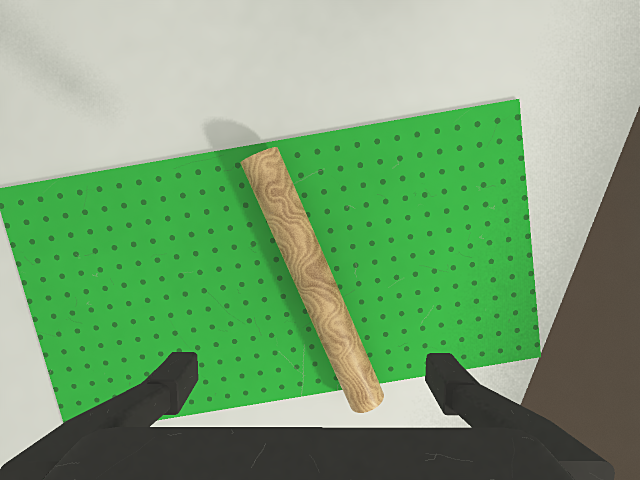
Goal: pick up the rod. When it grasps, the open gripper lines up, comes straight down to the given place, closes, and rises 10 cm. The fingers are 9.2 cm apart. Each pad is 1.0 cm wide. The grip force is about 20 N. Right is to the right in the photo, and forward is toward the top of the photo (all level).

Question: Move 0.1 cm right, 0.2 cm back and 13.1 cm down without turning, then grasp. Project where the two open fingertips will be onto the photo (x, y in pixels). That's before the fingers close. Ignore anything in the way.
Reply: [253, 285] and [376, 285]

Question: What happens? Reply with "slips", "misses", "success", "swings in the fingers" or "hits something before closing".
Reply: slips

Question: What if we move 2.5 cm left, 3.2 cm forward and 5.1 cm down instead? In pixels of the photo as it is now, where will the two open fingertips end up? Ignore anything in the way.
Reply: [178, 262] and [353, 264]

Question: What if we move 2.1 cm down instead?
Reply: [212, 345] and [412, 346]
